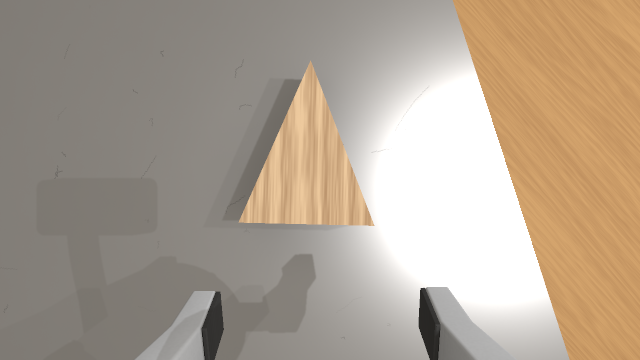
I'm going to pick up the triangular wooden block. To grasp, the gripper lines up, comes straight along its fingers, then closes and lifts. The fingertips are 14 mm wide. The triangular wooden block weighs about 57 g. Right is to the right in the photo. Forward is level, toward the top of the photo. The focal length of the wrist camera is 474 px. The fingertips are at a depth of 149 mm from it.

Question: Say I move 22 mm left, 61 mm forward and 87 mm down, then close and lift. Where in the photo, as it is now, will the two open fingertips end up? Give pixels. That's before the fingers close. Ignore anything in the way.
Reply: (214, 148) and (337, 145)

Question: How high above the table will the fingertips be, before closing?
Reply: 23 mm

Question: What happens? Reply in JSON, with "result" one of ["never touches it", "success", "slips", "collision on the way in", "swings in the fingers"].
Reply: {"result": "collision on the way in"}
